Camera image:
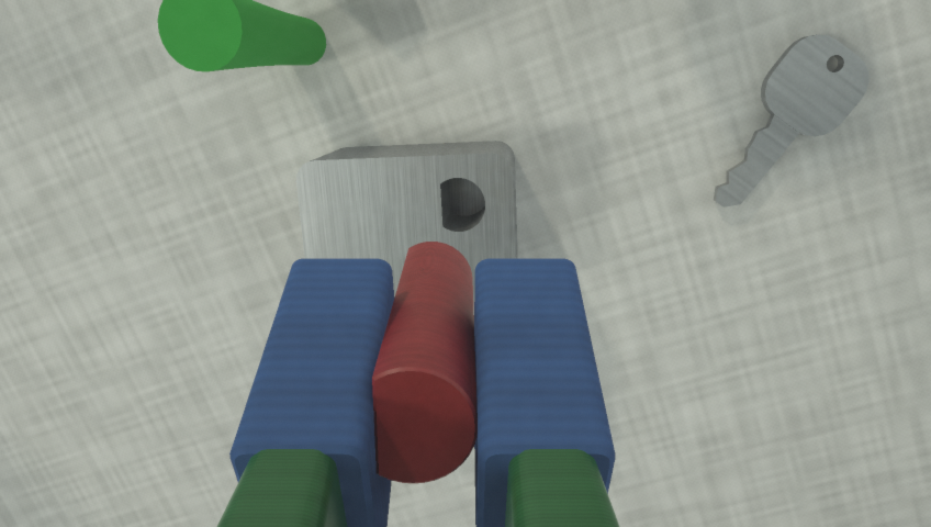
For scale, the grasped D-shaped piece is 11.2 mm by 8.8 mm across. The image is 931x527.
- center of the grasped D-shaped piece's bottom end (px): (432, 279)
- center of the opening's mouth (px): (458, 205)
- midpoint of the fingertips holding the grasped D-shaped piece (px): (435, 327)
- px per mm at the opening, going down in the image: 4.4
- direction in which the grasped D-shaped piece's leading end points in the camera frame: [0.00, -0.30, 0.96]
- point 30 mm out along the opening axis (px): (442, 235)
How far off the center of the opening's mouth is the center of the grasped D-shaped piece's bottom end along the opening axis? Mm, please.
Hard to tell when looking along the axis: roughly 49 to 66 mm. A look from the side would settle it.
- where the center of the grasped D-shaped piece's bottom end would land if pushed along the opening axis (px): (466, 202)
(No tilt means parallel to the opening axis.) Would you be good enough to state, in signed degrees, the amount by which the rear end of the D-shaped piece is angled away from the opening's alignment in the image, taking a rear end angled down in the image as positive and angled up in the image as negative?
+2°
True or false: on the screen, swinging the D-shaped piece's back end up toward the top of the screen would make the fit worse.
False
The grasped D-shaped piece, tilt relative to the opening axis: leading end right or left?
left
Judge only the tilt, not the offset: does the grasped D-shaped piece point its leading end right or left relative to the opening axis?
left
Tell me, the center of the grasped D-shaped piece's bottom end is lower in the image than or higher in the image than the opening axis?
higher
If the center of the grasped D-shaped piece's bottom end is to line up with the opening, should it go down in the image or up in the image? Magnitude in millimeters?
0.7 mm down
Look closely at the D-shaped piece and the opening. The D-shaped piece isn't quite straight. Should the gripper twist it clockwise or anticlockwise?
anticlockwise
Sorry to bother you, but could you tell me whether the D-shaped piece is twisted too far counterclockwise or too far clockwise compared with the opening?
Clockwise
